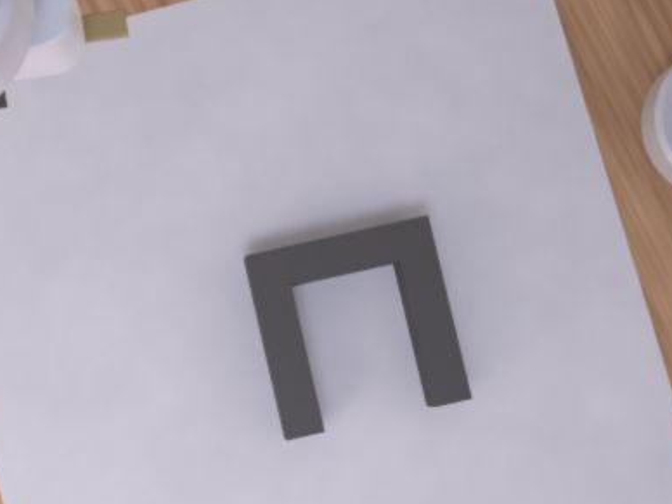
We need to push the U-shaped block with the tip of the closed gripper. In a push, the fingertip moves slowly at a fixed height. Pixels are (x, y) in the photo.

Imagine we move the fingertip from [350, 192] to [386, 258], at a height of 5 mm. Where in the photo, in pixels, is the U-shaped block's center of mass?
[351, 311]

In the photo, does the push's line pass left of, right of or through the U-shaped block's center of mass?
Right of it

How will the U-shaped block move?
It slides, and turns clockwise by about 15° (seen from above).
